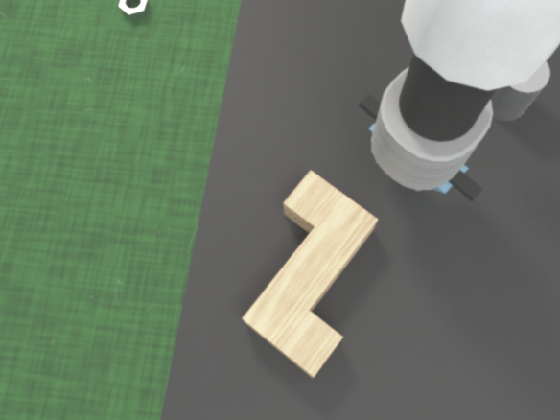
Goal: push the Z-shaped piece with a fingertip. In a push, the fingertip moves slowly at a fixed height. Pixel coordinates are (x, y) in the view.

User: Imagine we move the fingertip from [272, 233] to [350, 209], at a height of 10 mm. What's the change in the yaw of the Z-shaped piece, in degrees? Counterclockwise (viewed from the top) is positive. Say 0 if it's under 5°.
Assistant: -31
